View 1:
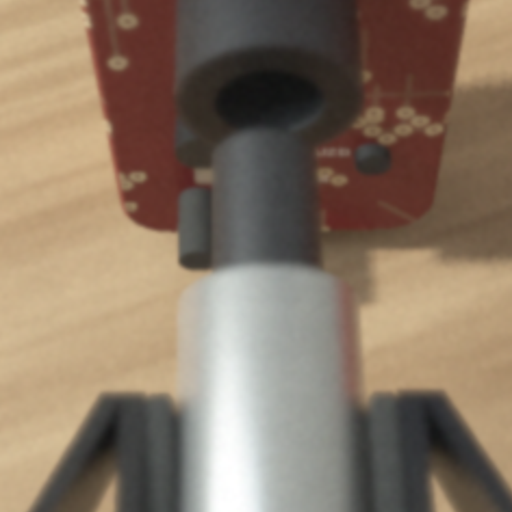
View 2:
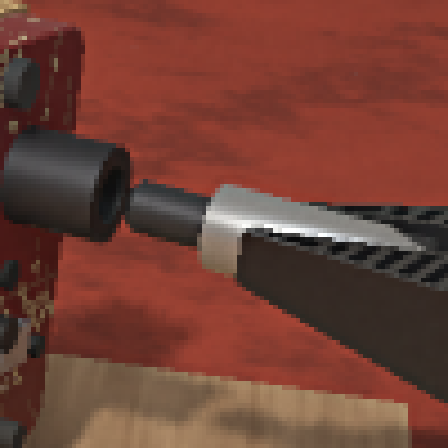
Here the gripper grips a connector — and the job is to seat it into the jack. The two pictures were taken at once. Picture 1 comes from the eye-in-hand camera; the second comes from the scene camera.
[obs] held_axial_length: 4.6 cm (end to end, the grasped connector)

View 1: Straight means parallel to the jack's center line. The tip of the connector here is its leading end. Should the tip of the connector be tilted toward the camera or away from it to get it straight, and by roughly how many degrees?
Away from the camera, 2°
